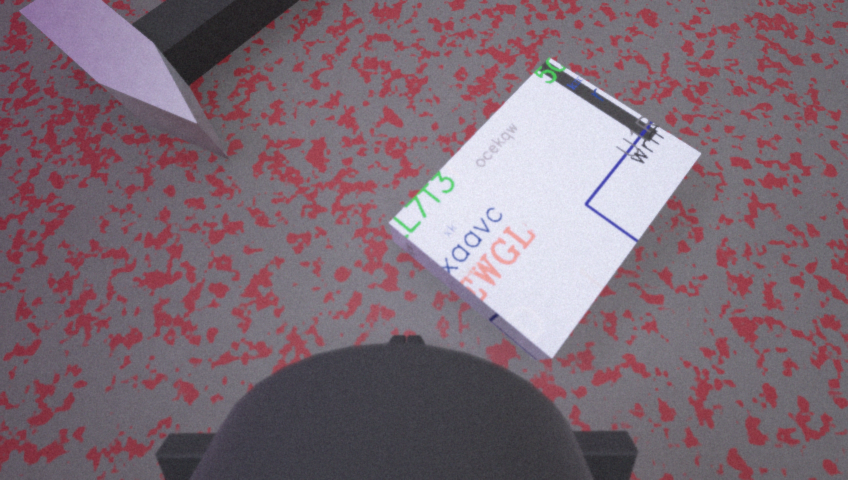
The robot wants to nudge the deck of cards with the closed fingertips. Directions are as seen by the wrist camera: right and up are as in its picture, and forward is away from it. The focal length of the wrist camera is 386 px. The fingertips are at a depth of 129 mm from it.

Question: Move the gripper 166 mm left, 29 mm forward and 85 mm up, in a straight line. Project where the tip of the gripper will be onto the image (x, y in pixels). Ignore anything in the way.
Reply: (5, 113)

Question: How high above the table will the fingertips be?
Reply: 6 mm

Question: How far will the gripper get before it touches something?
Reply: All the way
